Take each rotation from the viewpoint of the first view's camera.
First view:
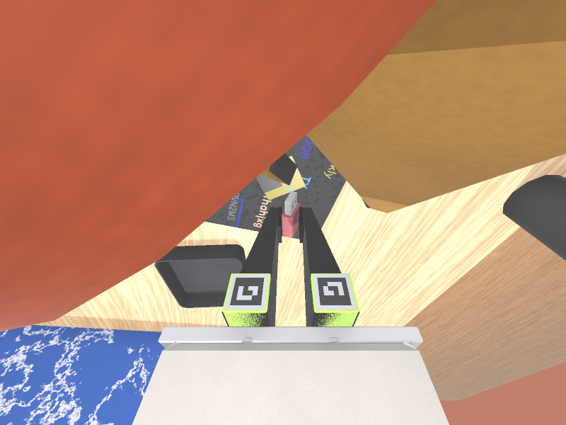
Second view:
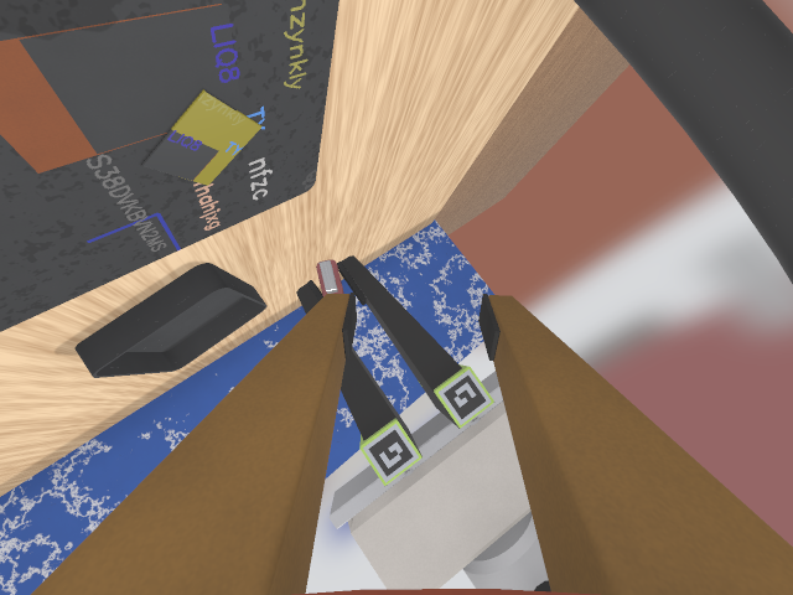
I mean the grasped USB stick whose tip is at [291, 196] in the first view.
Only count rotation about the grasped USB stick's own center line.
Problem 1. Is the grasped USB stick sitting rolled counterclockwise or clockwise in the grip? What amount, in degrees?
Clockwise, 20 degrees
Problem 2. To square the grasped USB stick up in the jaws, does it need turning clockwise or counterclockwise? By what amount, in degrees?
Counterclockwise, 20 degrees
